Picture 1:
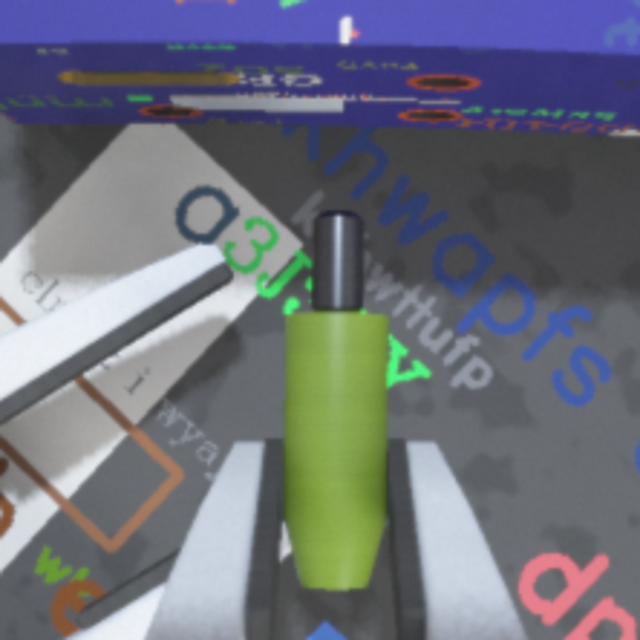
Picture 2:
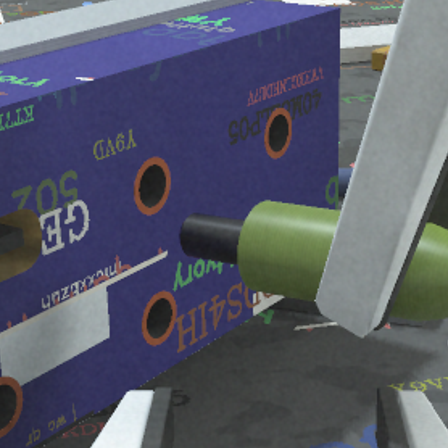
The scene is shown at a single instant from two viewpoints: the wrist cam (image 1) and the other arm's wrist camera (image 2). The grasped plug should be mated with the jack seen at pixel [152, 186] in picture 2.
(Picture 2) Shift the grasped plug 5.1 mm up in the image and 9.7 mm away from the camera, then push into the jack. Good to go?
No. Tilt the grasped plug's rear end 2.7° down in the image, pivoting on its tip. Then make that move, and guide it straight in.
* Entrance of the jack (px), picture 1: (443, 82)
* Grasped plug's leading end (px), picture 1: (338, 212)
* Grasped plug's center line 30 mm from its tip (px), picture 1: (335, 497)
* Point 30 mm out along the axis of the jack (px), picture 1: (439, 363)
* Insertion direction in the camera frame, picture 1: [0.02, -1.00, 0.01]
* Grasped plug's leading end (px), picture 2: (188, 234)
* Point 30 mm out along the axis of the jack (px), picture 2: (343, 224)
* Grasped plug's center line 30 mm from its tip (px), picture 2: (407, 269)
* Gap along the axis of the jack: 14.2 mm
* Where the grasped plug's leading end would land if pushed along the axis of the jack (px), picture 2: (100, 214)
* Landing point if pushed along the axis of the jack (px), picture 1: (341, 81)
